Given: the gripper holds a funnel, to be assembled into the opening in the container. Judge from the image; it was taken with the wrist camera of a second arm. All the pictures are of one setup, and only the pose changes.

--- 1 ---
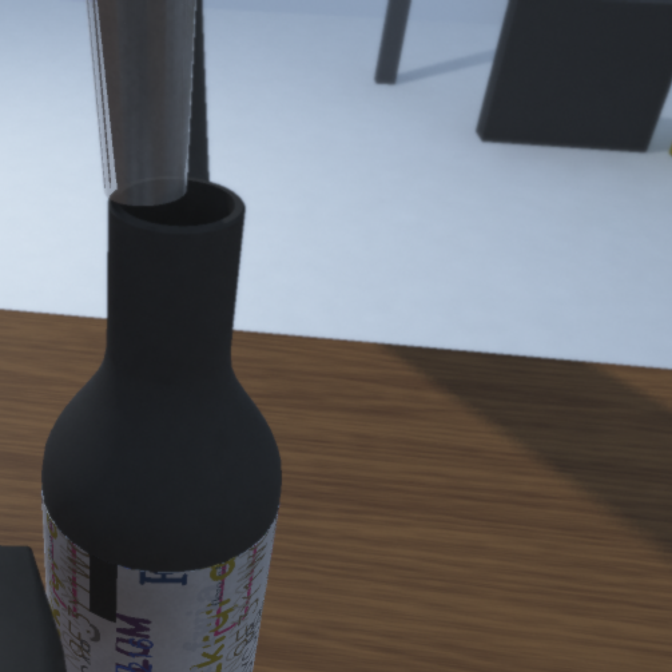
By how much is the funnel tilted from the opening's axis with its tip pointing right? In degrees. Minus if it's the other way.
3
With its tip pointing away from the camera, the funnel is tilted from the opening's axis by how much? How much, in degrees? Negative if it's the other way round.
-1

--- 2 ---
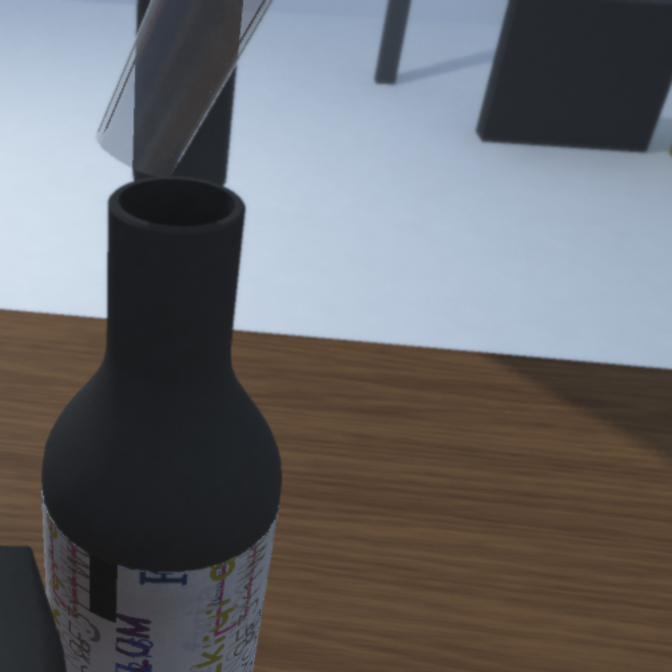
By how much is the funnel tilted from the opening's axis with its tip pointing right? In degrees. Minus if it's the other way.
-24
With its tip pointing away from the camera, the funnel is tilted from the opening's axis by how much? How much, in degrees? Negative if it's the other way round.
-2
